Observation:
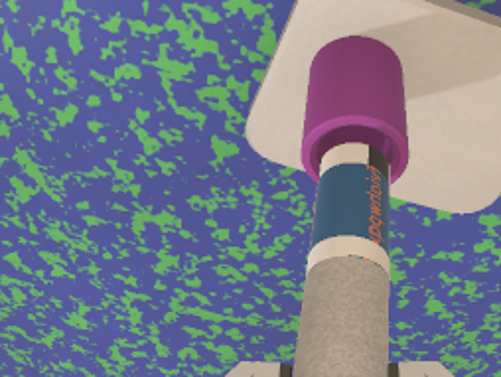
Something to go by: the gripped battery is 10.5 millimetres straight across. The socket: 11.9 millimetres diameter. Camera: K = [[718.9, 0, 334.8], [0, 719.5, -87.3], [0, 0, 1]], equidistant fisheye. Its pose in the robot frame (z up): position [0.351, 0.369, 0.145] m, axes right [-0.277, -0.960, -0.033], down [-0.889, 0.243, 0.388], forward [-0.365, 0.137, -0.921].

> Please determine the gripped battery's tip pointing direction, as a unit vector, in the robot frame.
[-0.05, -0.02, -1.00]
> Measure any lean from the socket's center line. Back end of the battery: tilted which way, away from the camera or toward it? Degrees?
Toward the camera, 2.3°
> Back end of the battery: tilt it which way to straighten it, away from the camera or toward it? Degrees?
Away from the camera, 2.3°
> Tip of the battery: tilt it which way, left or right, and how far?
1.7° to the left
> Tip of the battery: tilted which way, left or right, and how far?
1.7° to the right
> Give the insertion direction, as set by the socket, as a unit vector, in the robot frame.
[0.00, 0.00, -1.00]
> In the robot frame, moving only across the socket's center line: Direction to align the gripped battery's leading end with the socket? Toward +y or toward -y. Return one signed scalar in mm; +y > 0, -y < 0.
-0.1
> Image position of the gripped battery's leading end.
(354, 168)
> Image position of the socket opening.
(354, 158)
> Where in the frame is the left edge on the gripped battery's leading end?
(321, 166)
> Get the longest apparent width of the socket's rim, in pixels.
78 px
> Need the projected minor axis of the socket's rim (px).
56 px
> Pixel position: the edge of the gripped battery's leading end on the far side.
(354, 192)
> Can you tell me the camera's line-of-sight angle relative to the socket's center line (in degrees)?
42.4 degrees
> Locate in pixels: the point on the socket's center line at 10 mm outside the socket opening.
(353, 205)
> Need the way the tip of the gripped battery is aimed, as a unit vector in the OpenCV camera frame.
[0.06, -0.35, 0.93]
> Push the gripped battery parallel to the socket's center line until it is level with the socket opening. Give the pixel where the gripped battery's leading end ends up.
(354, 160)
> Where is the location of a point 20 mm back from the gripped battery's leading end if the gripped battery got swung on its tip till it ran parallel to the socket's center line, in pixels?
(352, 270)
